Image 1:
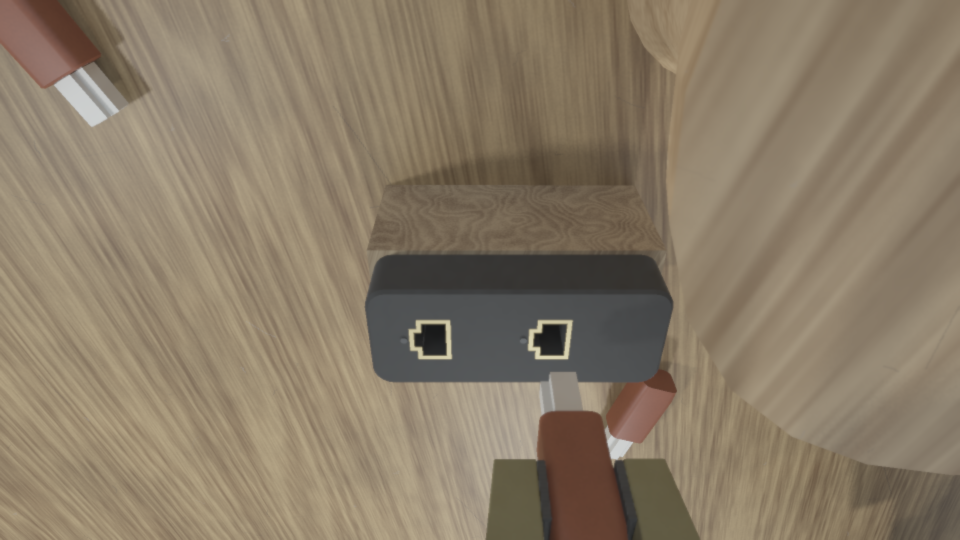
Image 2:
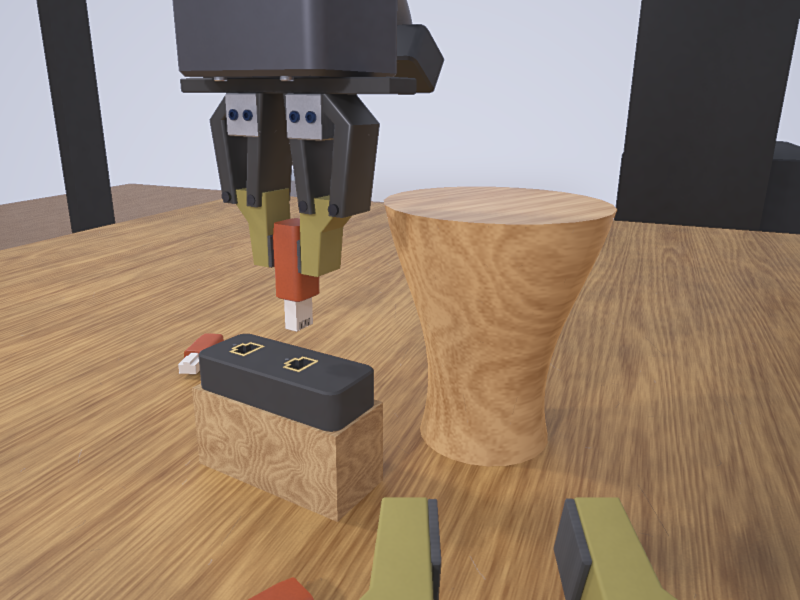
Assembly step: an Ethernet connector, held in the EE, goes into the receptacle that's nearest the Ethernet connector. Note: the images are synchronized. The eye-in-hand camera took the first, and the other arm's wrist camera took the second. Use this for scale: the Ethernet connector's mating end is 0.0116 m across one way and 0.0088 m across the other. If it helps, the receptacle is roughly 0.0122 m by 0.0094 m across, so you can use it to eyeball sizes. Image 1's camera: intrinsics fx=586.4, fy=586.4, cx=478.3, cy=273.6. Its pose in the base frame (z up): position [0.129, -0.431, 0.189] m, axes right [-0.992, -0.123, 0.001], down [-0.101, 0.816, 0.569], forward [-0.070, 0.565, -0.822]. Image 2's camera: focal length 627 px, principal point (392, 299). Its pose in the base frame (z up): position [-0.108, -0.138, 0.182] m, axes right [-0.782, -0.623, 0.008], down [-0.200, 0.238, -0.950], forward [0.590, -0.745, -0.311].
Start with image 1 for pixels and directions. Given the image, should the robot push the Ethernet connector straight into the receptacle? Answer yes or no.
Yes. It's lined up and straight, so guide it straight in.

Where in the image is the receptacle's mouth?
(553, 340)

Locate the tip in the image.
(560, 387)

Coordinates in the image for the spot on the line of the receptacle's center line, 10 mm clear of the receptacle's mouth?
(557, 364)

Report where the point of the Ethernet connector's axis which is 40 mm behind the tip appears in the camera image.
(583, 530)

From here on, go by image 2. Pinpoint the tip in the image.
(299, 326)

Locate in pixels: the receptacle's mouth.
(300, 364)

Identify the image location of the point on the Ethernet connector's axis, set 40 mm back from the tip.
(296, 241)

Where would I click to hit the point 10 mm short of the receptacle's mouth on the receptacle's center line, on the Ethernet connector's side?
(300, 344)

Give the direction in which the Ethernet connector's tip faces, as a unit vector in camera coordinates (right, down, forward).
[-0.01, 0.95, 0.31]

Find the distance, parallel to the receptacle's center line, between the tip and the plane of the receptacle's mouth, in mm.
19 mm

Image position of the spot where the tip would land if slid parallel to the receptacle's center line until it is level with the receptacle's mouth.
(300, 364)

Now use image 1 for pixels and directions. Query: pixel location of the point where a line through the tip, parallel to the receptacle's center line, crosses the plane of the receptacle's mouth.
(553, 340)

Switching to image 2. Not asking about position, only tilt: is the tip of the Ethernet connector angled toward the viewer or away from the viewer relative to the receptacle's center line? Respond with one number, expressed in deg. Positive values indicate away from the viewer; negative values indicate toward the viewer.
0

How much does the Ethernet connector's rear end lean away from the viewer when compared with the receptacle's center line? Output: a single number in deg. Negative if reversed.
0
